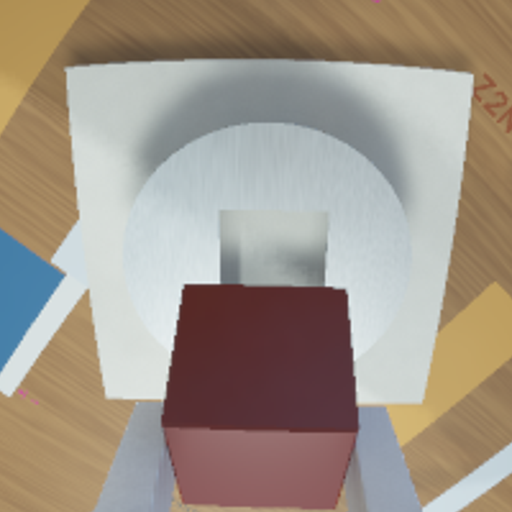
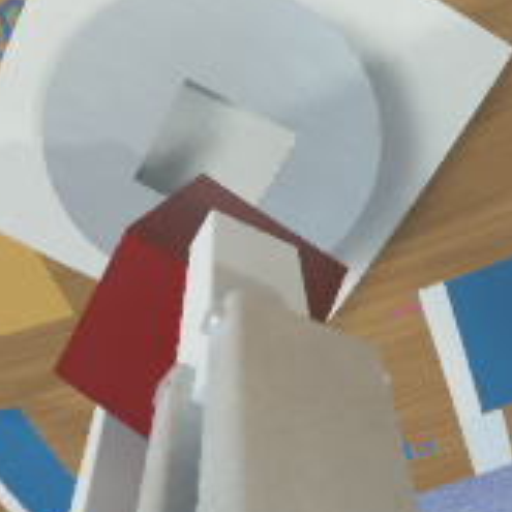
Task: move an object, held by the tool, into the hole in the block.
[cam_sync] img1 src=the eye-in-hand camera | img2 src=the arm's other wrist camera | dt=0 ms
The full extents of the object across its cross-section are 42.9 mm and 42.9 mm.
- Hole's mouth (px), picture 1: [273, 260]
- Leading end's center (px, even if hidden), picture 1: [264, 336]
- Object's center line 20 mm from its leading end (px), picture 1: [262, 393]
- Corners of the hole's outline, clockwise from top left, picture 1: [218, 209], [329, 211], [323, 308], [221, 306]
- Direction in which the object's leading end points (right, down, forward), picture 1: [0.04, -0.76, 0.65]
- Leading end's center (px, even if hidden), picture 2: [235, 283]
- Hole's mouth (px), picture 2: [213, 158]
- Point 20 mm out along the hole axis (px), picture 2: [209, 183]
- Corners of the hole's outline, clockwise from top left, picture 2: [185, 78], [298, 135], [239, 232], [132, 180]
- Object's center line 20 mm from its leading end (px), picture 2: [209, 317]
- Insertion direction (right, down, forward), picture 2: [0.03, -0.37, 0.93]
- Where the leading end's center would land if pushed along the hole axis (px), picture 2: [243, 163]
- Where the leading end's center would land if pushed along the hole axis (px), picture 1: [265, 238]

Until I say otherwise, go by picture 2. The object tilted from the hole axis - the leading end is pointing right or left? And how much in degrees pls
16 degrees right

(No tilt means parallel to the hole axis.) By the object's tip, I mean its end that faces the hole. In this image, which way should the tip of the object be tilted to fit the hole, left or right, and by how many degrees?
Left, 16 degrees

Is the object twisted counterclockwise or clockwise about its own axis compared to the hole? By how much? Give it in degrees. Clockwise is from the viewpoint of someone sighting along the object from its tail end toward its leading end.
0 degrees

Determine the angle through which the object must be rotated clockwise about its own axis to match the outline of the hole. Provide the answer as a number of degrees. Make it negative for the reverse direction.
0

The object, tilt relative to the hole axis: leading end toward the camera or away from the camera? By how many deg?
8 degrees away

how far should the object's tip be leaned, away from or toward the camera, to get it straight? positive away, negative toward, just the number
-8°

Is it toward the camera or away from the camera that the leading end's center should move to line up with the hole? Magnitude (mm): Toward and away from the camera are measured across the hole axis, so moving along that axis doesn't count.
0.4 mm toward

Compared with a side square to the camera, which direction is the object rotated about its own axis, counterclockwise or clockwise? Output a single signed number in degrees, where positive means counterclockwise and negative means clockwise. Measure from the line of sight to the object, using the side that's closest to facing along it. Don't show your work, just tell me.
5

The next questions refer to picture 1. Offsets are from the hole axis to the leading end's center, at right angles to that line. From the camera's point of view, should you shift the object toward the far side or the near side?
The far side

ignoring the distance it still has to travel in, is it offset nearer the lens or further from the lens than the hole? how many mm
nearer the lens, 10.1 mm
